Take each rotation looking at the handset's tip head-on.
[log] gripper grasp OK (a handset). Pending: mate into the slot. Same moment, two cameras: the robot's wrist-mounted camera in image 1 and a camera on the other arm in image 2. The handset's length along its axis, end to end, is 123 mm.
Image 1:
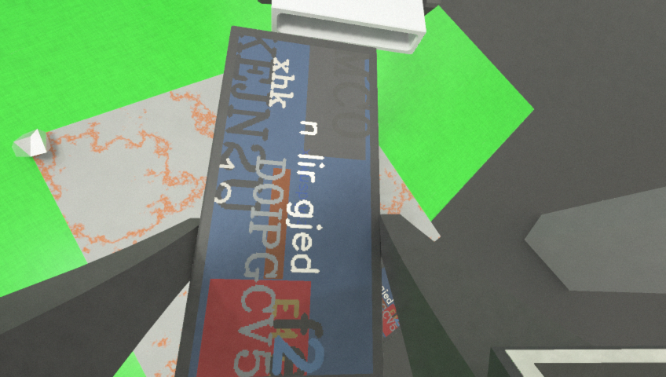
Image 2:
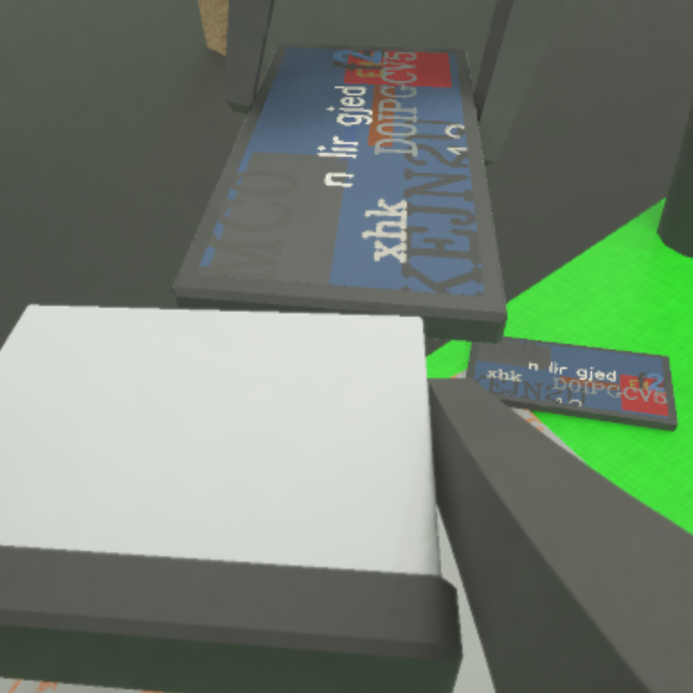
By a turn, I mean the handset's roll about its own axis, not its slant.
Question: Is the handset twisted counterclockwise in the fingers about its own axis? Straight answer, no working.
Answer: yes
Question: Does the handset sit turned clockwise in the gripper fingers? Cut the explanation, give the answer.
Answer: no
